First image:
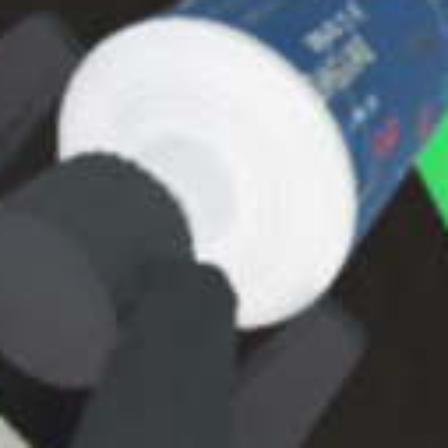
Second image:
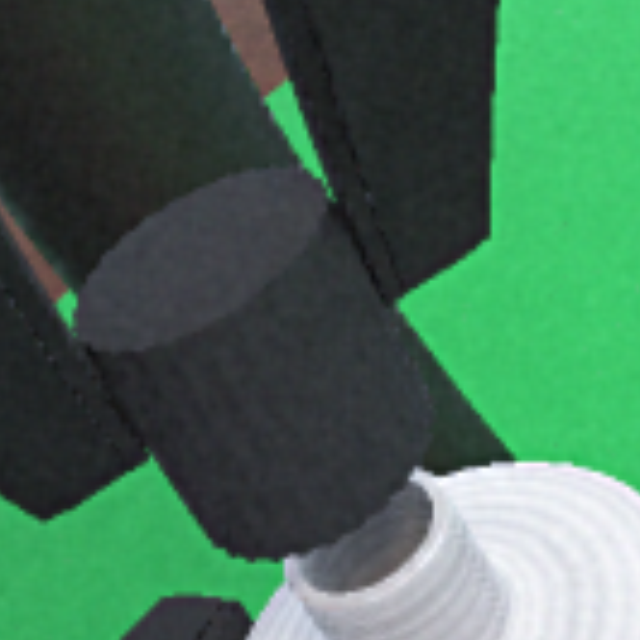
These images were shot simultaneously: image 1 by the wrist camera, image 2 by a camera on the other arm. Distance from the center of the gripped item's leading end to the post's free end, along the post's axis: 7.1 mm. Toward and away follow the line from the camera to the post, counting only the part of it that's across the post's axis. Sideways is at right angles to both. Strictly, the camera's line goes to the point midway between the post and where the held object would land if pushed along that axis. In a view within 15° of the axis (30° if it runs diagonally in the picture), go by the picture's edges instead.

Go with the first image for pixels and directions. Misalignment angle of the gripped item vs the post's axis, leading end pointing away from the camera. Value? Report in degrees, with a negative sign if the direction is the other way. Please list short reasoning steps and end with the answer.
If it were straight, the gripped item would be seen about 41° from end-on
It's seen about 41° from end-on
Its back end leans 41 - 41 = 0°
=> 0
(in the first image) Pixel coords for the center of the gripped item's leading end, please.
(118, 232)
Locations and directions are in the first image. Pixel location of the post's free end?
(148, 222)
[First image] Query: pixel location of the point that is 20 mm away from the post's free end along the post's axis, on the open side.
(68, 290)
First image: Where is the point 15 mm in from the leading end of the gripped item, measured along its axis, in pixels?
(53, 285)
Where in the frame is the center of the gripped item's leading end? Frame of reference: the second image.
(314, 458)
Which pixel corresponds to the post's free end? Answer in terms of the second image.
(364, 533)
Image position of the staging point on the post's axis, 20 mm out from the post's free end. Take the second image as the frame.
(242, 331)
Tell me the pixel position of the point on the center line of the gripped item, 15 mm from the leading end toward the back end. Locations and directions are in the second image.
(222, 300)
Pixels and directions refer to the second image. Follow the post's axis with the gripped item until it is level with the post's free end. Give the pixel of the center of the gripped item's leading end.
(356, 524)
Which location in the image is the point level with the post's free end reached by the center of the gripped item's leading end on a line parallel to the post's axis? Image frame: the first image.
(144, 210)
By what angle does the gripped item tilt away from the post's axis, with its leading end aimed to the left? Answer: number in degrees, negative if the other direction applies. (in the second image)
0
